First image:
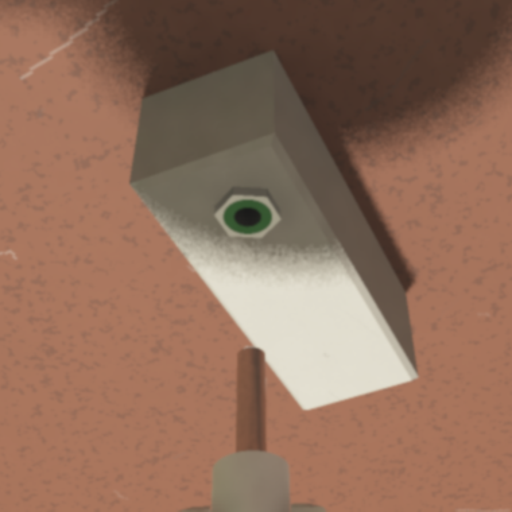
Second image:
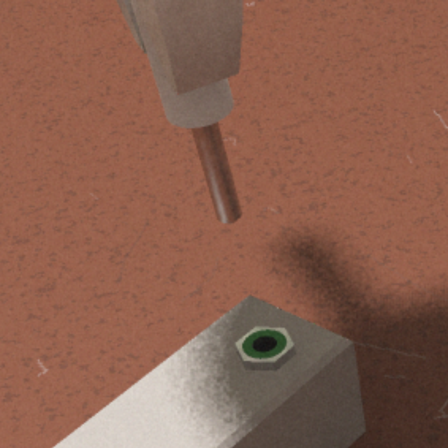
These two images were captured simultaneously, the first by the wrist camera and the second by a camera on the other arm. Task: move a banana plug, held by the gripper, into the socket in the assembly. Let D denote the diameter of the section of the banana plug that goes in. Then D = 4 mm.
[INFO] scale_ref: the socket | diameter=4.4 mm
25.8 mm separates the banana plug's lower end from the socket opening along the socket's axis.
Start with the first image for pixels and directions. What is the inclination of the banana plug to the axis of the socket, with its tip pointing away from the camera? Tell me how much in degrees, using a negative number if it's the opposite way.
-3
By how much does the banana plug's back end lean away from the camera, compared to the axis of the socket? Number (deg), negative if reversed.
3
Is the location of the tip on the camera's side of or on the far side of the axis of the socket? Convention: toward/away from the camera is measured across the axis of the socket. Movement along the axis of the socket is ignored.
far side
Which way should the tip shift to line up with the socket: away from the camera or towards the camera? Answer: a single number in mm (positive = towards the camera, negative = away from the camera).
1
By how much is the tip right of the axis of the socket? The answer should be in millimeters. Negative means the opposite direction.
1
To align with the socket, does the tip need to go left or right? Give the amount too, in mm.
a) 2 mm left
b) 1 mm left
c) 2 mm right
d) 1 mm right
b
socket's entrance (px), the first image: (247, 217)
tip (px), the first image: (251, 351)
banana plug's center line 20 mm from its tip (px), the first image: (250, 484)
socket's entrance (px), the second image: (264, 344)
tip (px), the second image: (230, 218)
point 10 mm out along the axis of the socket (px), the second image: (254, 297)
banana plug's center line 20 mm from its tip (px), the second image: (196, 95)
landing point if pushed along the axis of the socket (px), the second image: (259, 348)
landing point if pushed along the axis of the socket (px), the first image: (252, 222)
